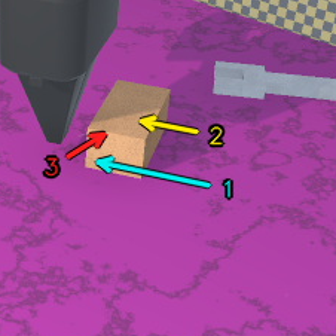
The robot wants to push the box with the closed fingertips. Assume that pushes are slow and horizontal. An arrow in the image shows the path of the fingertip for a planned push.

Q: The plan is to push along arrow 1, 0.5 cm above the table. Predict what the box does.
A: It slides, and turns clockwise by about 50° (seen from above).
